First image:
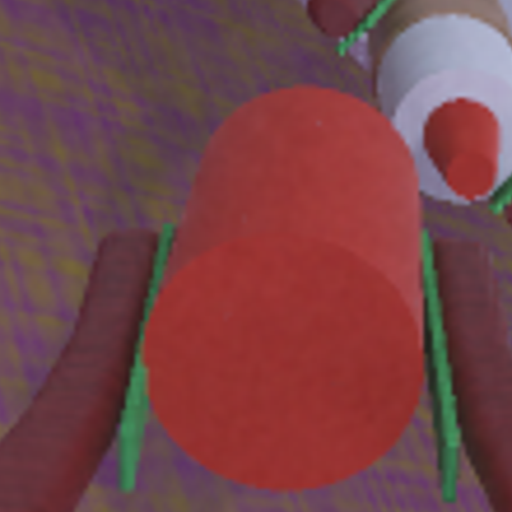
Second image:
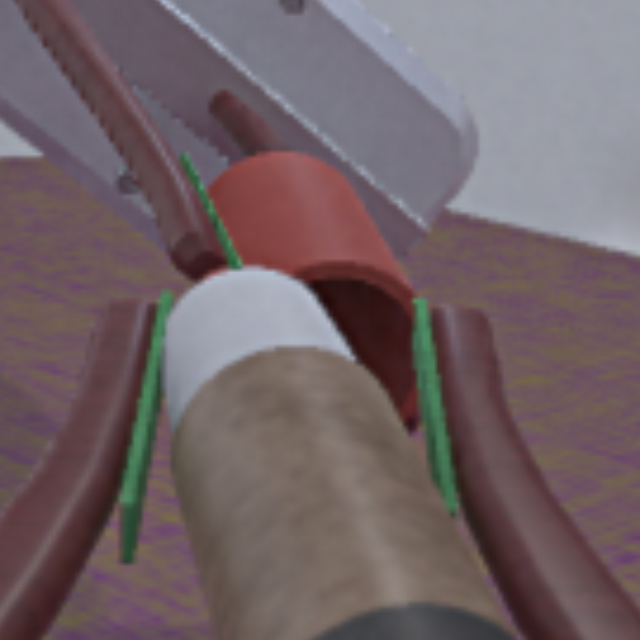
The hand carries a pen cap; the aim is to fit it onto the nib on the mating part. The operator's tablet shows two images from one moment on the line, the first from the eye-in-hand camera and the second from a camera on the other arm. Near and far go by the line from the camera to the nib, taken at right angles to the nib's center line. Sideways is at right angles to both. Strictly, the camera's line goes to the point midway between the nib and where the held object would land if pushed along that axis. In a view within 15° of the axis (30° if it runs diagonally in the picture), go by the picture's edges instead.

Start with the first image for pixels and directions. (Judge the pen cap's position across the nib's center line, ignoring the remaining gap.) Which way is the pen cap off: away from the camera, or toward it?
toward
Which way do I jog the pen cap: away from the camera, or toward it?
away
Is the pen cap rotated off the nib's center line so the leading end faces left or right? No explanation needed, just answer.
right
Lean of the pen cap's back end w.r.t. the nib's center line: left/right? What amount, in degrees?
left, 3°
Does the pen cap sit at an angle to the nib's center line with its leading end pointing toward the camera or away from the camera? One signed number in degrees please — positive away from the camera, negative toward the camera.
1
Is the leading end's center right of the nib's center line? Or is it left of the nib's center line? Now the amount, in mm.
left, 15.0 mm
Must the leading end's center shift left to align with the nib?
no
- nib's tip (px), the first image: [471, 175]
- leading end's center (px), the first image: [307, 192]
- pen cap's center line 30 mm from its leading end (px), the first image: [285, 343]
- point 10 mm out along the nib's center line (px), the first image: [481, 217]
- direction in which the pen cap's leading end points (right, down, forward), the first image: [0.05, -0.26, 0.96]
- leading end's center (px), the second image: [331, 362]
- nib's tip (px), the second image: [223, 293]
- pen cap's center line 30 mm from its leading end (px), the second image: [282, 248]
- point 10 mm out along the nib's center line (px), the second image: [206, 249]
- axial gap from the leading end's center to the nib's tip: 5.5 mm
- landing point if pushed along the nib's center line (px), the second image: [345, 389]
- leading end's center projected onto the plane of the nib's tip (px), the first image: [308, 170]
